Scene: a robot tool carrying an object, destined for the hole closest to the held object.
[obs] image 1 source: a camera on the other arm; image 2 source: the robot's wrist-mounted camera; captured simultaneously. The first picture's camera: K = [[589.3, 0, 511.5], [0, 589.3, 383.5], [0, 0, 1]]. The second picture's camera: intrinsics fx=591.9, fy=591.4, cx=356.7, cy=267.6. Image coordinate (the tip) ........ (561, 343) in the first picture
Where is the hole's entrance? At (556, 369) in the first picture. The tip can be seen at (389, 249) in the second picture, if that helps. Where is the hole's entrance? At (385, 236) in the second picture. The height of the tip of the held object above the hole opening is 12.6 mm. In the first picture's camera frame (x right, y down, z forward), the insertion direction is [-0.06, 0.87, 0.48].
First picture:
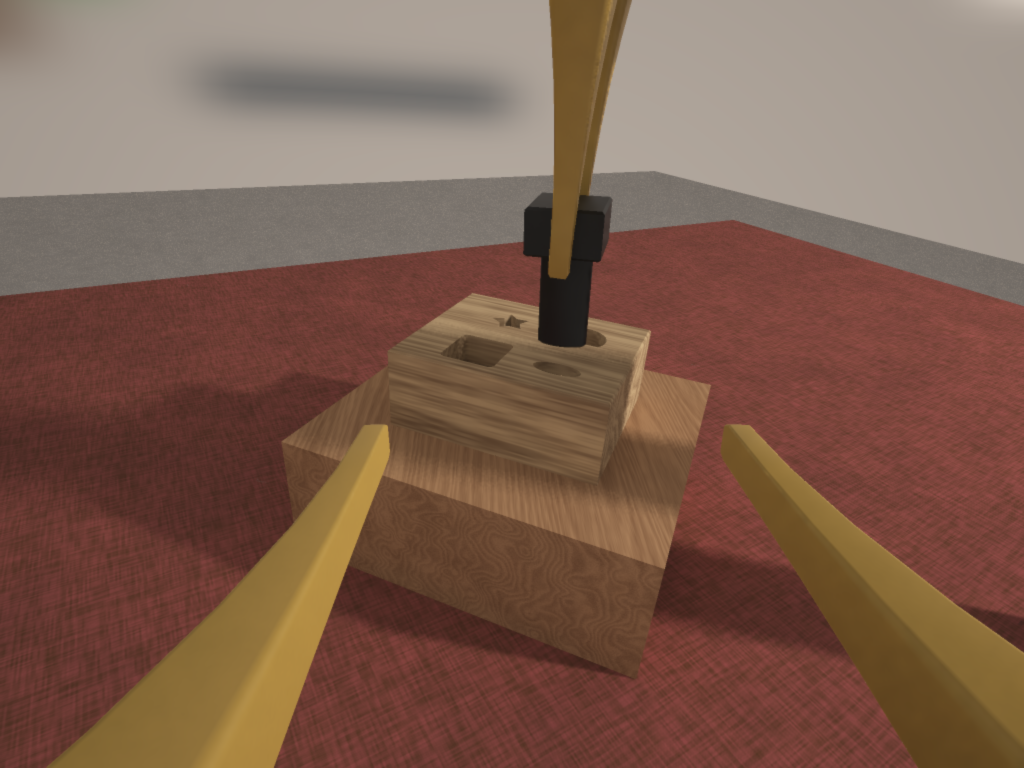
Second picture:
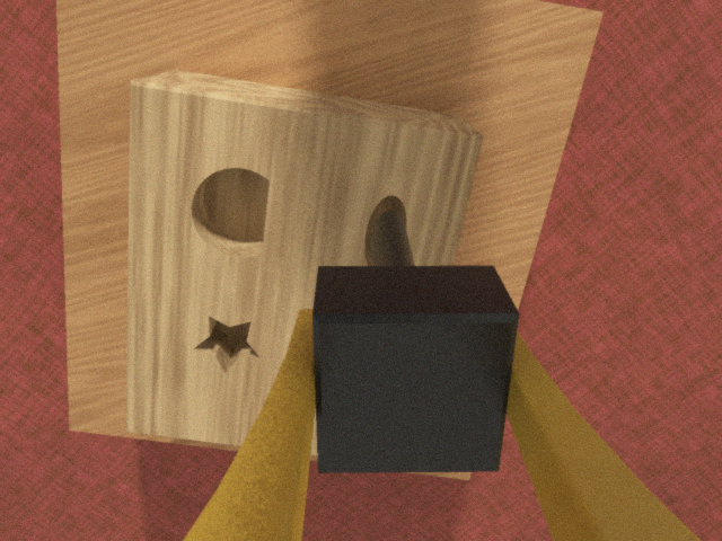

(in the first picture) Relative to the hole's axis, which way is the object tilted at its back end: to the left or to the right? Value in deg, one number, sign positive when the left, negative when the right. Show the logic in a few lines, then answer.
Tip at (561, 343)
20 mm back along its center line: (564, 299)
If it were straight, that would be at (566, 299)
The difference has a component of 2.2 px to the left
At about 2.43 px/mm, that's 2.2 / 2.43 = 0.9 mm
Its back end leans asin(0.9 / 20) = 3° that way, so its tip points to the right
Answer: 3

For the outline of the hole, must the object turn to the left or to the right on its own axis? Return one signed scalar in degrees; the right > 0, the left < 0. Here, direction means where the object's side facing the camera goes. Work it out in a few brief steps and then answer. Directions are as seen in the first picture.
Across its tip, its midline runs from (540, 341) to (582, 345)
Matched to the hole, that would run from (541, 339) to (582, 347)
So it's rolled about 9° to the right
Answer: -9
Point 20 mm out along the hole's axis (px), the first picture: (561, 327)
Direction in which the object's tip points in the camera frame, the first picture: [-0.02, 0.88, 0.48]
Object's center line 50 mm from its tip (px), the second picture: (407, 367)
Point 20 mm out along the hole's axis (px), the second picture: (389, 264)
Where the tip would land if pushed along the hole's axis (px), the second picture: (386, 233)
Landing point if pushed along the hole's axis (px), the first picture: (558, 369)
